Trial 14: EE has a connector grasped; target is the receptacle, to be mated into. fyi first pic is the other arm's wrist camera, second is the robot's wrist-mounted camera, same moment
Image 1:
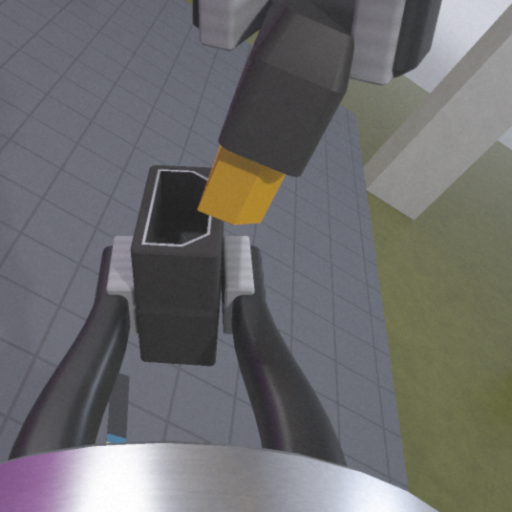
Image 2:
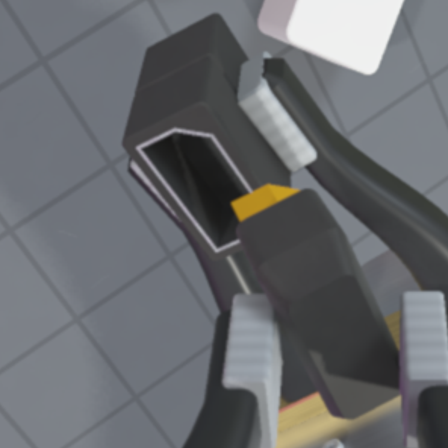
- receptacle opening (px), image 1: (181, 205)
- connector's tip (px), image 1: (237, 187)
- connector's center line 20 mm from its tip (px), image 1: (284, 85)
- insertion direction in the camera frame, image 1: [0.00, 0.74, 0.67]
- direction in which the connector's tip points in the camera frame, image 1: [-0.32, 0.71, 0.63]
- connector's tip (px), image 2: (289, 244)
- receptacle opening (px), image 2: (208, 187)
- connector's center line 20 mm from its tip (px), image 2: (322, 302)
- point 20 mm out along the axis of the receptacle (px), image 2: (198, 262)
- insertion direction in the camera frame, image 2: [-0.03, -0.68, 0.73]
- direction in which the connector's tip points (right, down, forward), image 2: [-0.29, -0.51, 0.81]
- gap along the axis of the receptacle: 12 mm
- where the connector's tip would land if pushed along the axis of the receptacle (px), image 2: (291, 202)
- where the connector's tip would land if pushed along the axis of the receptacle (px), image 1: (234, 238)
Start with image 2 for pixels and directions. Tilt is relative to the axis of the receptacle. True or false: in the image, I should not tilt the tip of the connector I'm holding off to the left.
True
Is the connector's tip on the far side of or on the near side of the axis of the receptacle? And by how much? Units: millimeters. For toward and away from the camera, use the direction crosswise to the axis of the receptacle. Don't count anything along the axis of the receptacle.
far side, 1 mm
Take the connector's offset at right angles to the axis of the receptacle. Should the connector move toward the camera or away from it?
toward
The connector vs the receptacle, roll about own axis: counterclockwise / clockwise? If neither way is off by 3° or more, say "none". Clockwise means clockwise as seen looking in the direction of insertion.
clockwise
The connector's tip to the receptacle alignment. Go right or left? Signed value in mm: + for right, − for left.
-14
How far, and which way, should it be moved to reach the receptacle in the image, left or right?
14 mm left
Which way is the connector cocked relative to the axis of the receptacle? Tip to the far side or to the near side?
far side
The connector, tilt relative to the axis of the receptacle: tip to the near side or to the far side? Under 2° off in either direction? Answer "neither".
far side
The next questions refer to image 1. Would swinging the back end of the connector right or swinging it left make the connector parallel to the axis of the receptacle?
left
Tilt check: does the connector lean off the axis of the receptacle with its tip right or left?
left
